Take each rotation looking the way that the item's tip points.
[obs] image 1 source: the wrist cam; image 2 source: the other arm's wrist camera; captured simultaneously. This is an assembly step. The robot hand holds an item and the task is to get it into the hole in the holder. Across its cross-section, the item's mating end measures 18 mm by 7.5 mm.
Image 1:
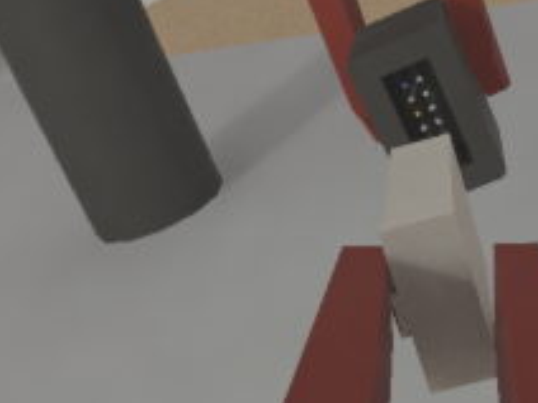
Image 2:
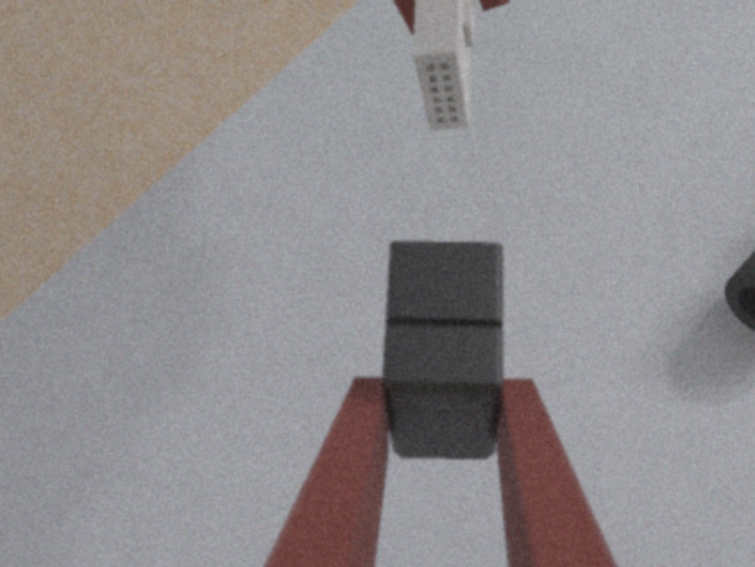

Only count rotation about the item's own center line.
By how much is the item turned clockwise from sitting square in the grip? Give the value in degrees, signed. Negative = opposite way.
-15
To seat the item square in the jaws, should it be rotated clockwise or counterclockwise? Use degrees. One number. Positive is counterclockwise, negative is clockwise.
-15
